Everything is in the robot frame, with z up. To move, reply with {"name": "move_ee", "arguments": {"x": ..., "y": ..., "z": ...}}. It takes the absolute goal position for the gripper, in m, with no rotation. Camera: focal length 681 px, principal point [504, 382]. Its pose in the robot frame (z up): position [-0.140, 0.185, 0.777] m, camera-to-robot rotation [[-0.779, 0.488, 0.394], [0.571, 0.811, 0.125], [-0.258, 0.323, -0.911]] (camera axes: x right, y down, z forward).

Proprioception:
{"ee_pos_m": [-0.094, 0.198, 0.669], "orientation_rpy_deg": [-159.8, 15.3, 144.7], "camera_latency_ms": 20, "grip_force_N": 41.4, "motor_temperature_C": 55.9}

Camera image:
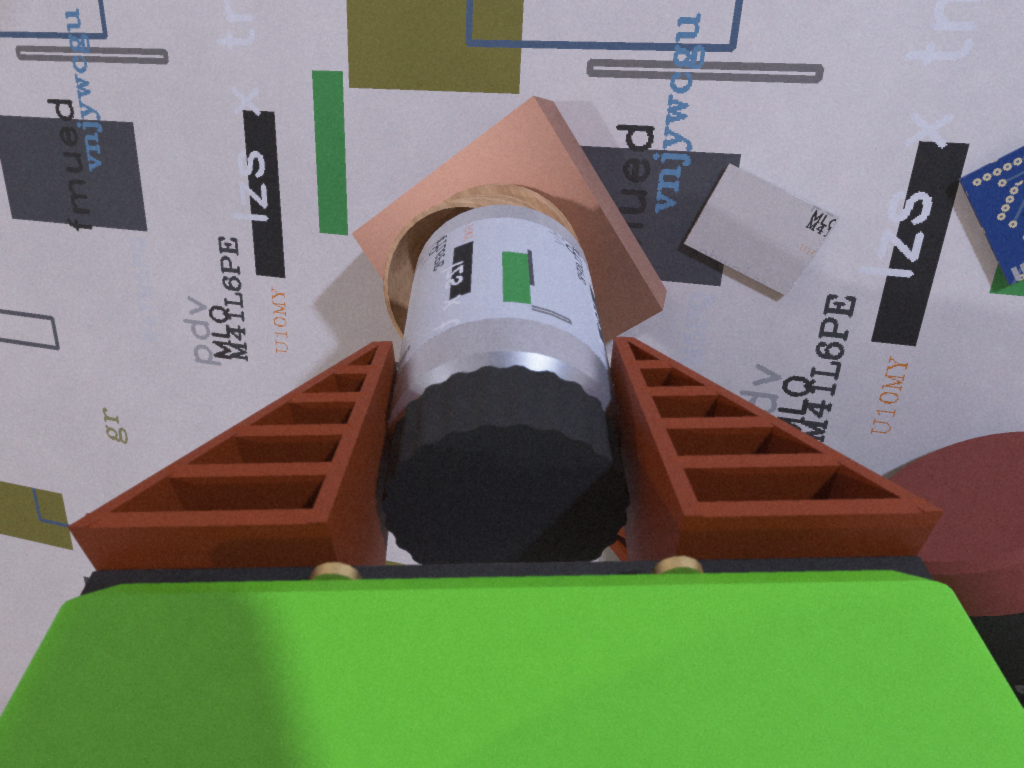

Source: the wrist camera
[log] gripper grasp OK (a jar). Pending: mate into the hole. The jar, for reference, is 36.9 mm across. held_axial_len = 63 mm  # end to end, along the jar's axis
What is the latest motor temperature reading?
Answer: 55.9 C
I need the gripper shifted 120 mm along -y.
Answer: {"name": "move_ee", "arguments": {"x": -0.094, "y": 0.078, "z": 0.669}}
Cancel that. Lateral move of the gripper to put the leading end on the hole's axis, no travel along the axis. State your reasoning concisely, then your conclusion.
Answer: Now at [-0.094, 0.198, 0.669]
Move by [0.012, -0.003, 0.000]
x: -0.094 + 0.012 = -0.082
y: 0.198 - 0.003 = 0.195
z: 0.669 + 0.000 = 0.669
So: {"name": "move_ee", "arguments": {"x": -0.082, "y": 0.195, "z": 0.669}}
